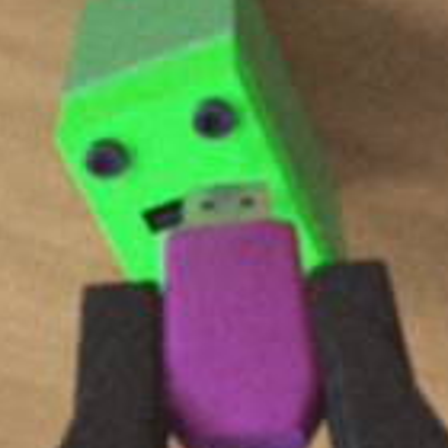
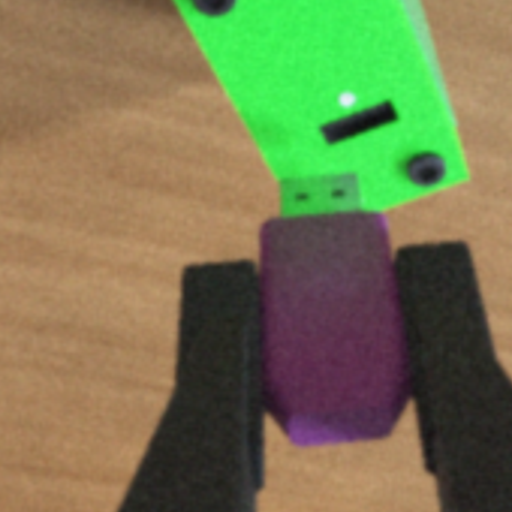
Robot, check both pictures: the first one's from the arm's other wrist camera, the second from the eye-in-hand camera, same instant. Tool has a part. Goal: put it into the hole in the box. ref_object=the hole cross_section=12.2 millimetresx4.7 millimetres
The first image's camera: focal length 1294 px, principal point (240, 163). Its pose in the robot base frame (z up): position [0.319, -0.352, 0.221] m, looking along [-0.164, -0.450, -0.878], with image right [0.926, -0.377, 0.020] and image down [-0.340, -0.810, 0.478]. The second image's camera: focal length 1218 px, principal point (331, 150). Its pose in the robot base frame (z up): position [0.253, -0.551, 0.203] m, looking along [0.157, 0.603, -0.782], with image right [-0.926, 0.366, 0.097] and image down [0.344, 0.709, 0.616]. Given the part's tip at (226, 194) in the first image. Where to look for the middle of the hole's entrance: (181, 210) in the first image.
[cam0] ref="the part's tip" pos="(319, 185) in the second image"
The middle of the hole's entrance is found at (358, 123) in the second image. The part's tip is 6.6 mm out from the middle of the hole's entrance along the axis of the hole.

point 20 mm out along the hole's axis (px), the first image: (179, 285)
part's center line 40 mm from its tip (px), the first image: (244, 389)
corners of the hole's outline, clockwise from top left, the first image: (137, 211), (213, 183), (225, 209), (150, 236)
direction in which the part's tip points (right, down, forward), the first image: [-0.06, -0.55, 0.83]
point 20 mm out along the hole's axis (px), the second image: (375, 208)
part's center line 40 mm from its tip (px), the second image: (335, 370)
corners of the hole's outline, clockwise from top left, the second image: (316, 125), (391, 97), (401, 120), (327, 147)
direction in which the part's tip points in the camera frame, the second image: [-0.06, -0.55, 0.83]
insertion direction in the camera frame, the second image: [-0.10, -0.62, 0.78]
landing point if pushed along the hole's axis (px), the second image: (315, 158)
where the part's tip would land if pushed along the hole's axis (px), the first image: (226, 171)
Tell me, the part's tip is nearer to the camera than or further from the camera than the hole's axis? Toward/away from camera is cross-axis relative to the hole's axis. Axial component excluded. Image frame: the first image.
nearer
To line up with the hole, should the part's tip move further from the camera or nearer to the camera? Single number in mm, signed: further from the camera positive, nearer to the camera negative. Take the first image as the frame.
6.6
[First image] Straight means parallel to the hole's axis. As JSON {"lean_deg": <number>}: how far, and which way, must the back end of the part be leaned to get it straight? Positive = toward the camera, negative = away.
{"lean_deg": 5}
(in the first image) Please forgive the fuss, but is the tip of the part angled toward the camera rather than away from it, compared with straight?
Yes
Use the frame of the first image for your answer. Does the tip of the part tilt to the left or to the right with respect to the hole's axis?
left
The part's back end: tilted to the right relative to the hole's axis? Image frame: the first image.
yes
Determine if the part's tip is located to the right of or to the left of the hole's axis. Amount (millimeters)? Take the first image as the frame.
right, 6.5 mm
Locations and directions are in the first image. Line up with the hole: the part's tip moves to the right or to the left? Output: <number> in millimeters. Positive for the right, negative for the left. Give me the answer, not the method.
-6.5
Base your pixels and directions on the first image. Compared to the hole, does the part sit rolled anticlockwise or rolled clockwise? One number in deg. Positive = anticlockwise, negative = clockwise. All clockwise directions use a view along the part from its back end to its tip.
-18
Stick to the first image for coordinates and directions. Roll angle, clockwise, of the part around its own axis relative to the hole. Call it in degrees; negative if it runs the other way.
18
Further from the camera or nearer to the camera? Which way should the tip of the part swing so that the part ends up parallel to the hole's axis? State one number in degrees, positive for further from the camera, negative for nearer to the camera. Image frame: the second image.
-5
